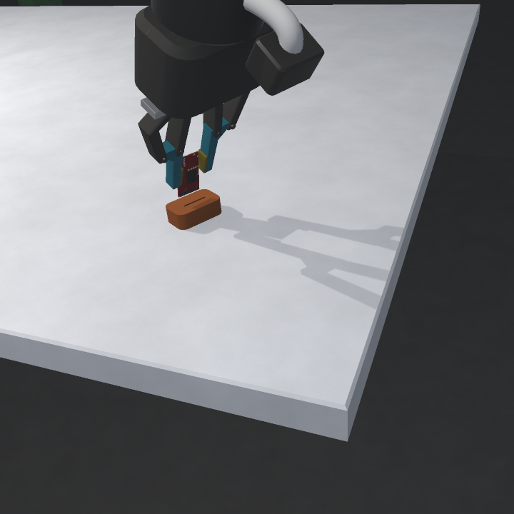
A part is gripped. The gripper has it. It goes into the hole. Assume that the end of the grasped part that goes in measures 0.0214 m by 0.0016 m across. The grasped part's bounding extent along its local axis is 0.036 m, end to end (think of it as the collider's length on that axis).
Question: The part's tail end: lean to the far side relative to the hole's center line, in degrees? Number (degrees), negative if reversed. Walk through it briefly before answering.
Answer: Tip at [188, 193]
30 mm back along its center line: [187, 161]
If it were straight, that would be at [183, 160]
The difference has a component of 1.4 px to the near side
At about 0.51 px/mm, that's 1.4 / 0.51 = 2.7 mm
Its tail end leans asin(2.7 / 30) = 5° that way, so its tip points to the far side
=> -5
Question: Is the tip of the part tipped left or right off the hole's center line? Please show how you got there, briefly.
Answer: Tip at [188, 193]
30 mm back along its center line: [187, 161]
If it were straight, that would be at [183, 160]
The difference has a component of 3.9 px right
At about 1.23 px/mm, that's 3.9 / 1.23 = 3.2 mm
Its tail end leans asin(3.2 / 30) = 6° that way, so its tip points left
=> left
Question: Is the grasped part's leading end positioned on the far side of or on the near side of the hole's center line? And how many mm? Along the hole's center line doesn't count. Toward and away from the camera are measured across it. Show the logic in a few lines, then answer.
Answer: Tip at [188, 193], hole at [194, 201]
Gap along the axis ≈ 8.0 mm
Pushed straight in, it lands at [190, 201]
Its miss has a component of 0.7 px to the far side
Scale that way ≈ 0.55 px/mm
Offset = 0.7 / 0.55 = 1.3 mm
=> 1.3 mm to the far side
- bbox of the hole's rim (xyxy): [183, 196, 205, 206]
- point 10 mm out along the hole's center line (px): [193, 191]
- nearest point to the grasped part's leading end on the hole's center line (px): [193, 193]
